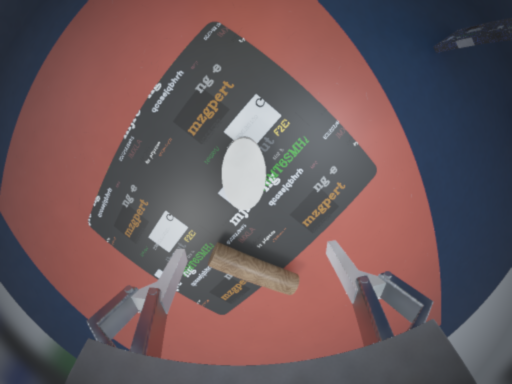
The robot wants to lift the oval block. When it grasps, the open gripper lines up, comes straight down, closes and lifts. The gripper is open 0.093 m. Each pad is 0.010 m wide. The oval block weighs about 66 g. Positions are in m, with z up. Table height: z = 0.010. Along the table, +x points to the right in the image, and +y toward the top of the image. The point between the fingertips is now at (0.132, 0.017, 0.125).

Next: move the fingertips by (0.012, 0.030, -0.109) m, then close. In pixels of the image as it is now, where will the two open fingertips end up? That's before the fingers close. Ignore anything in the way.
(220, 171) and (306, 166)

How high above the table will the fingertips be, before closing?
0.006 m

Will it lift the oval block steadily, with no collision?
Yes

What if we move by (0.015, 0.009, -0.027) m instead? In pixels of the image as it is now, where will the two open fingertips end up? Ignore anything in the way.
(213, 225) and (335, 217)

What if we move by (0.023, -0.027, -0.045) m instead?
(229, 250) and (330, 242)

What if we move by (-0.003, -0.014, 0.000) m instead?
(185, 270) and (319, 264)

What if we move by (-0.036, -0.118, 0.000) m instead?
(176, 341) and (267, 343)
